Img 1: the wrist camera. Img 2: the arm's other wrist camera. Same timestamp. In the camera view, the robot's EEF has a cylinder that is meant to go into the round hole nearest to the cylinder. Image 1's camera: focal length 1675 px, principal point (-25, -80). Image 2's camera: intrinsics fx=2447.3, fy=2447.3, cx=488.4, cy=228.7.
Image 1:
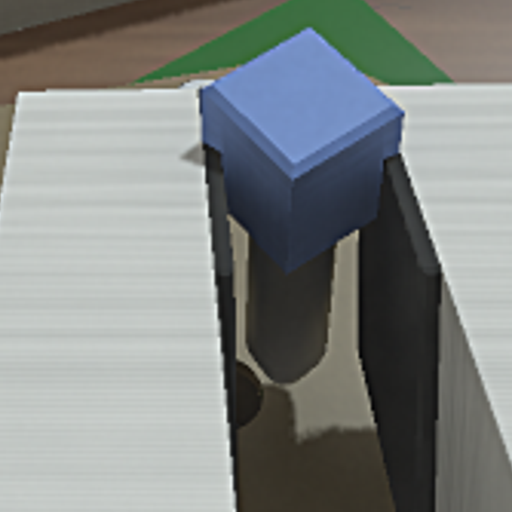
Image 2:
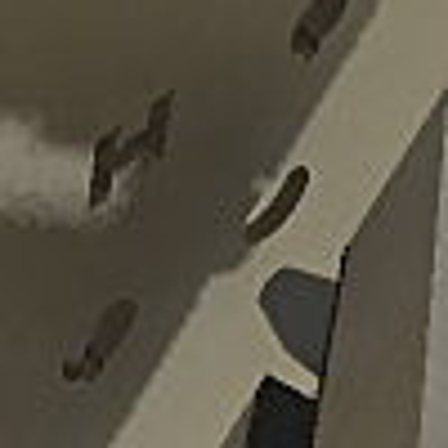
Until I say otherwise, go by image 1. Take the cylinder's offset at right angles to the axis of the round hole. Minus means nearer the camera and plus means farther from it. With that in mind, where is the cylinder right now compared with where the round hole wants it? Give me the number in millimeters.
+1.2 mm
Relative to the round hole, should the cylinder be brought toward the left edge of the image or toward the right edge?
It should be brought toward the left edge.
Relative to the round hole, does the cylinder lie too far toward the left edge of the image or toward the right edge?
It lies too far toward the right edge.
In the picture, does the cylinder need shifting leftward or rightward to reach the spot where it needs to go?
It needs shifting leftward.
